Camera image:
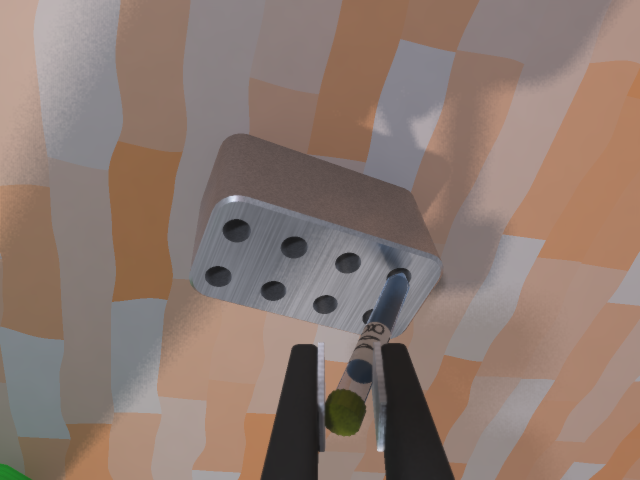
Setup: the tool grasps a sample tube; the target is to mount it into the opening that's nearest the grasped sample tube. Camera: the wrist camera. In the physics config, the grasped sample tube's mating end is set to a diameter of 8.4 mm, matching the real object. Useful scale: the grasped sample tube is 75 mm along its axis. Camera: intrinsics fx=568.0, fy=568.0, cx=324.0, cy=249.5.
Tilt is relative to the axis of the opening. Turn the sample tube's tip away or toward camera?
toward
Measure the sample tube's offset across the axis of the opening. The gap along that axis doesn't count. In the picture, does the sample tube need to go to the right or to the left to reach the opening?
It needs to go to the left.
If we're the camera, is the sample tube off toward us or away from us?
toward us
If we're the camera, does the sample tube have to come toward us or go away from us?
away from us
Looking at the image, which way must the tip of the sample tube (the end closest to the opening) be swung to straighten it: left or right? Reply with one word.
left
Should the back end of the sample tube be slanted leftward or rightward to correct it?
It should be slanted rightward.
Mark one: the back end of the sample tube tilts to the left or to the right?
left
